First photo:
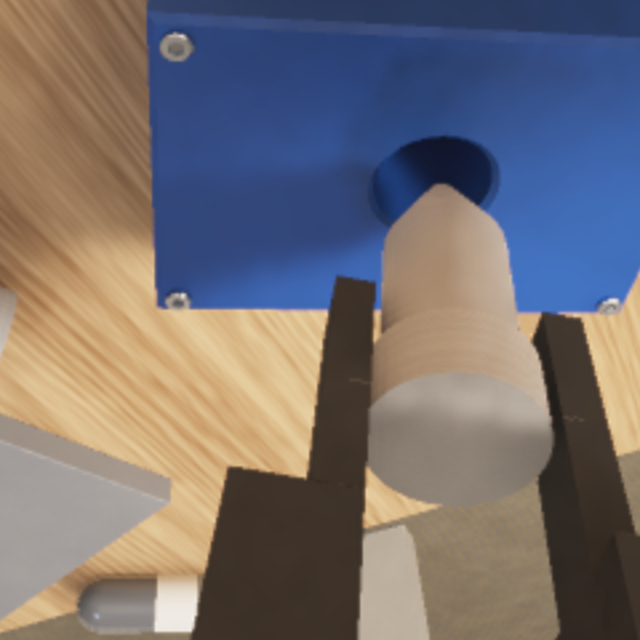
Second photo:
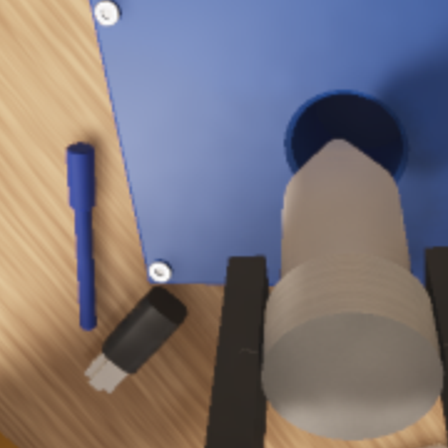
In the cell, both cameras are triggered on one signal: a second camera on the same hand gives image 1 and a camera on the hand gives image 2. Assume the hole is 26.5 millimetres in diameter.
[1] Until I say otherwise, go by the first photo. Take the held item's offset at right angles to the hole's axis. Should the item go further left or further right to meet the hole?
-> left
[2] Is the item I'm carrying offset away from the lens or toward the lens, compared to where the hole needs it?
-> It's offset away from the lens.
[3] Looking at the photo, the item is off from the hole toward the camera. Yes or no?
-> No
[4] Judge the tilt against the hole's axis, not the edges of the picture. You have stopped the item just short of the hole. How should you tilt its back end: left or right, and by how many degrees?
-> Right, 6°
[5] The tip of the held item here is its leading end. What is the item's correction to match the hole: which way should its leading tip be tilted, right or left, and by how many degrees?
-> Left, 6 degrees
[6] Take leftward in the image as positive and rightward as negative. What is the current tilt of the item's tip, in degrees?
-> -6°
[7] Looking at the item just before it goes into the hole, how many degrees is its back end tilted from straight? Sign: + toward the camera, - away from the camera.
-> +12°
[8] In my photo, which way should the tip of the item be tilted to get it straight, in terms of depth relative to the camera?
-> Toward the camera
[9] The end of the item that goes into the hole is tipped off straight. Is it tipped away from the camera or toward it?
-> away
